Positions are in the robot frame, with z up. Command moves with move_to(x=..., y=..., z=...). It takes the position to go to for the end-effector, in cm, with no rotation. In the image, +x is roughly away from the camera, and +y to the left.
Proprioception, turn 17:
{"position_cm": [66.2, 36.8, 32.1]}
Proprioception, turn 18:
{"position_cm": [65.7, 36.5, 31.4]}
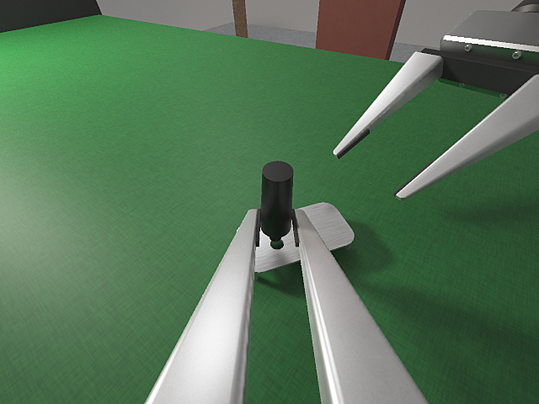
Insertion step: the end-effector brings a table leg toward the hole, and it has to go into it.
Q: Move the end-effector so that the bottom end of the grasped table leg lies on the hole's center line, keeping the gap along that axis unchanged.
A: move_to(x=65.8, y=36.4, z=31.4)
